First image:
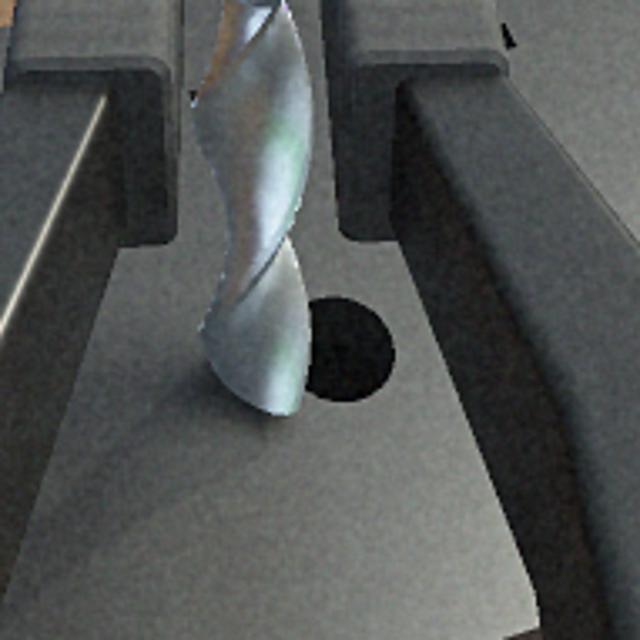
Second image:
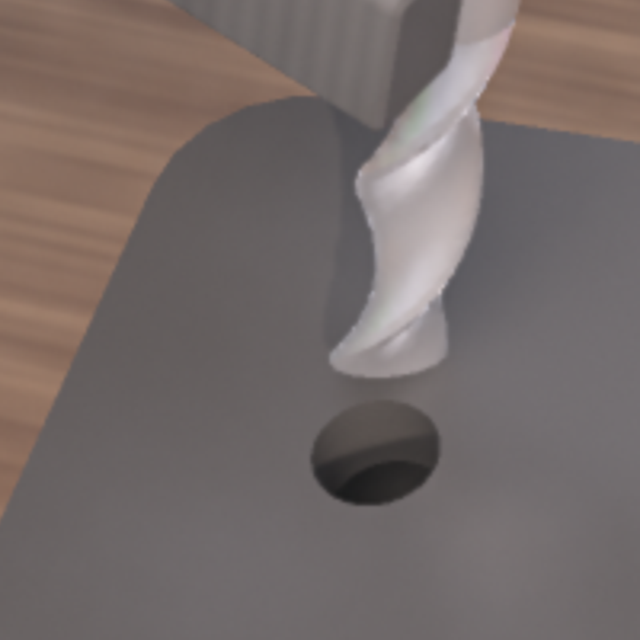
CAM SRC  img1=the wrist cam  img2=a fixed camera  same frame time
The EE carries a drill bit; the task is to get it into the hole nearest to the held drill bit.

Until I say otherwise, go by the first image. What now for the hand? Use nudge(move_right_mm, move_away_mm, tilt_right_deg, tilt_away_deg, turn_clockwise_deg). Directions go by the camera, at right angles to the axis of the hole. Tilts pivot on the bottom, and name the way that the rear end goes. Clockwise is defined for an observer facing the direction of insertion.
nudge(6.1, 5.6, 9, -11, 0)
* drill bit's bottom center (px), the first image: (255, 381)
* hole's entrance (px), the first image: (338, 348)
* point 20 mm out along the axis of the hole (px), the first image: (374, 221)
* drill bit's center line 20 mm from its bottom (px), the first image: (253, 204)
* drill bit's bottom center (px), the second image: (388, 354)
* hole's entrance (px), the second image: (375, 452)
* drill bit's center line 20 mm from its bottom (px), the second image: (416, 196)
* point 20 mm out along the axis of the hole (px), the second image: (333, 288)
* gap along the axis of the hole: 1.2 mm
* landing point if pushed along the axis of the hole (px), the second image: (391, 364)
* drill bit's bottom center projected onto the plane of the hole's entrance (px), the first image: (253, 388)
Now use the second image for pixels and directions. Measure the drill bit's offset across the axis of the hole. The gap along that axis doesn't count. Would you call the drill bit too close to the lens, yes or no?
No
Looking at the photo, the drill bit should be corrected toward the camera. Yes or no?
Yes
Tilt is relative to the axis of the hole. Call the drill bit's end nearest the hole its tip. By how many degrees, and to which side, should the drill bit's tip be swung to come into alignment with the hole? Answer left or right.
13.5 degrees, right
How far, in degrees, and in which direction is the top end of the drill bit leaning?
13.5° to the right
